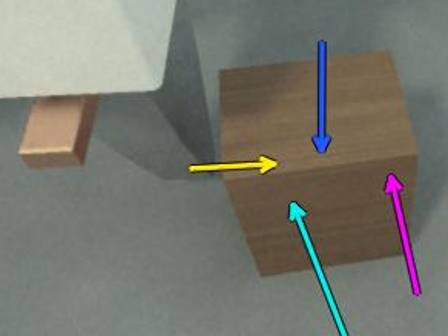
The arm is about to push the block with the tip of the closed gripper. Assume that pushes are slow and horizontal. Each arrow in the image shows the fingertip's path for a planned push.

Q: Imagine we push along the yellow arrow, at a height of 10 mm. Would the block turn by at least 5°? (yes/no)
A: yes
